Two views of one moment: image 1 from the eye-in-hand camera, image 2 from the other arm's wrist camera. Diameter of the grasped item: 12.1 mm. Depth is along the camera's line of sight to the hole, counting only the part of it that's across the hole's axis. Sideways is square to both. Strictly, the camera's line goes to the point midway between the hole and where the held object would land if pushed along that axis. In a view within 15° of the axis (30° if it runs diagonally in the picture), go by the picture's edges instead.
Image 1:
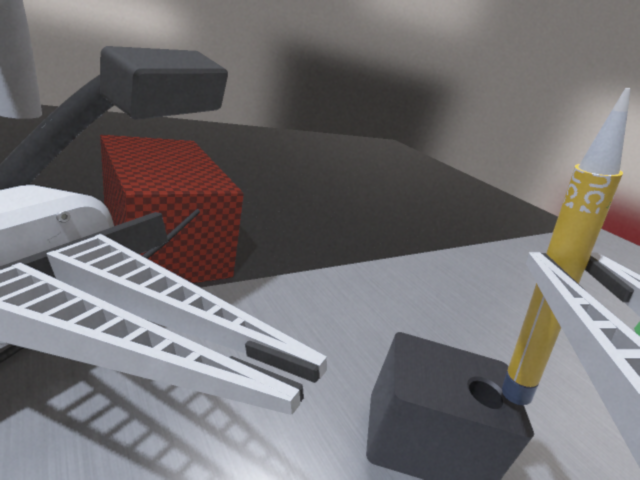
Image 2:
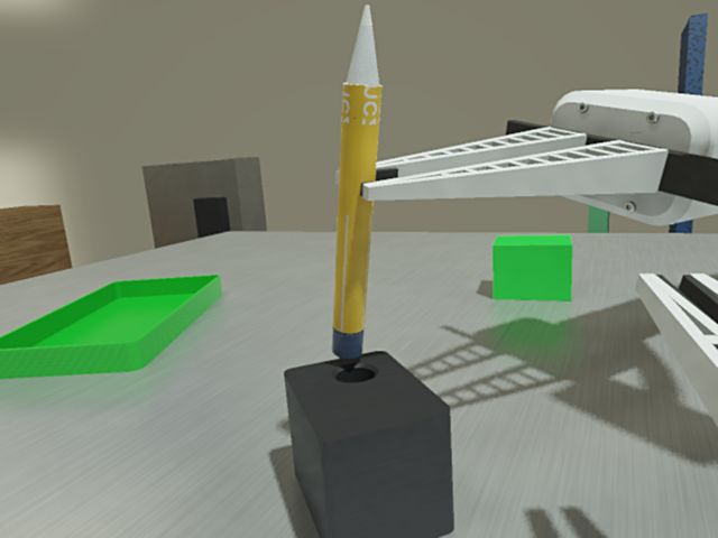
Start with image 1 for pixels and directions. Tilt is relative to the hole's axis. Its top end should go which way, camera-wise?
Away from the camera.
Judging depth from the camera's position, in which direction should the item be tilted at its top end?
Away from the camera's position
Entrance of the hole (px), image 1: (487, 392)
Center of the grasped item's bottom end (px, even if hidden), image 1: (516, 394)
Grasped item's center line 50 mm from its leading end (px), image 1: (550, 299)
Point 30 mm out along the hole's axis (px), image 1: (518, 340)
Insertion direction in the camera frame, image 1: [-0.23, 0.86, 0.46]
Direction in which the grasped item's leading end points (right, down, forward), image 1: [0.00, 0.87, 0.49]
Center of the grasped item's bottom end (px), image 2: (347, 352)
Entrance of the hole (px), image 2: (355, 372)
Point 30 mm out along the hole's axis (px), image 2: (349, 294)
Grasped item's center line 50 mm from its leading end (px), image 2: (354, 229)
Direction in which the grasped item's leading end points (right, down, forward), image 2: [-0.06, 0.92, 0.39]
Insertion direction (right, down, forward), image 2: [0.07, 0.97, 0.22]
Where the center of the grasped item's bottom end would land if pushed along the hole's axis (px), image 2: (347, 361)
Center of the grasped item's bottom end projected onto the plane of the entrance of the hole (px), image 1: (512, 400)
